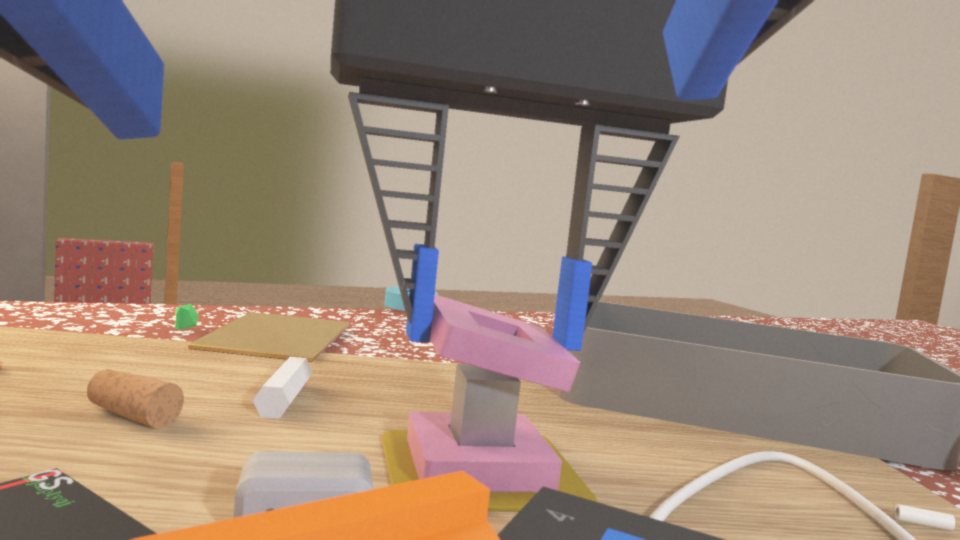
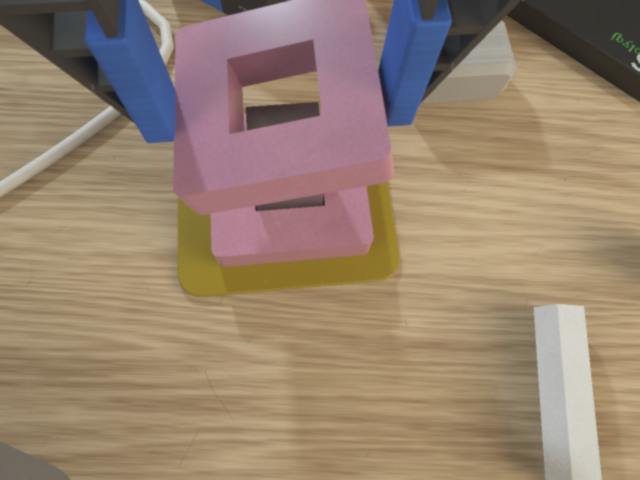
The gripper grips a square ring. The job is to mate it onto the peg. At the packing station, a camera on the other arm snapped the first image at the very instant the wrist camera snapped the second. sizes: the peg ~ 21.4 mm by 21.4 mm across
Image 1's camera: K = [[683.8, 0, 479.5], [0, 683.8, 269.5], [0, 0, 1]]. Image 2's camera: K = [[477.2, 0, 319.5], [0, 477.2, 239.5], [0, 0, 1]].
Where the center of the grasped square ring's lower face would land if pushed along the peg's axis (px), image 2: [285, 129]
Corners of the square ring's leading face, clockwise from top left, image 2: [194, 57], [367, 17], [395, 181], [194, 216]
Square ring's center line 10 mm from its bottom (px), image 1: [498, 329]
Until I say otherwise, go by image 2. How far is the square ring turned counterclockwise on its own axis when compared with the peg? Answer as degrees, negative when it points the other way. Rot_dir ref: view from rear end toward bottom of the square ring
0
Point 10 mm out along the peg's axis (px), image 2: [283, 116]
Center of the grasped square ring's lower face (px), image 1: [490, 353]
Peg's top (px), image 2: [284, 136]
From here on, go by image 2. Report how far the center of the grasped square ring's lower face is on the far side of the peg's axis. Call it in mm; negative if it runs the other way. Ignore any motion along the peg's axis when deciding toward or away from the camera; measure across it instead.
+2.1
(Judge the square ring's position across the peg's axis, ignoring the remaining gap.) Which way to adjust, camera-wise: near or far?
Near.
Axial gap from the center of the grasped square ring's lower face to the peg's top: 8.3 mm
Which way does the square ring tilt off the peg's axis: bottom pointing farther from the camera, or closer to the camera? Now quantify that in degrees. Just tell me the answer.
2° closer
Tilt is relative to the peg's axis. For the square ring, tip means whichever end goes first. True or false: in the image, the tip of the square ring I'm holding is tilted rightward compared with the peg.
True
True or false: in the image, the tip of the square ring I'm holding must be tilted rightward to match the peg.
False
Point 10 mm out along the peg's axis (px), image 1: [490, 347]
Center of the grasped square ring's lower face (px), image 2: [284, 113]
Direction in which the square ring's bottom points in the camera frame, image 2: [0.20, 0.33, 0.92]
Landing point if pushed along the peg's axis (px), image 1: [487, 373]
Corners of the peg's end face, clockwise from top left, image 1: [456, 363], [506, 366], [520, 381], [466, 379]
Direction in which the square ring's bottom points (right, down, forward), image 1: [-0.33, 0.94, 0.11]
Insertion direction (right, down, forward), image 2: [-0.03, 0.32, 0.95]
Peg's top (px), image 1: [487, 372]
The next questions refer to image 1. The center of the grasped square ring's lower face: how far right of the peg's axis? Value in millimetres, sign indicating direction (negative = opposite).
+0.1
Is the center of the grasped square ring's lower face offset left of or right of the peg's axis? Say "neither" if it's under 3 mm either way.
neither
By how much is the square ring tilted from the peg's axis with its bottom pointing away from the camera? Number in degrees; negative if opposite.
-1
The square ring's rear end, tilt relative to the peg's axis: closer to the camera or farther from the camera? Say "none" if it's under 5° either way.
none
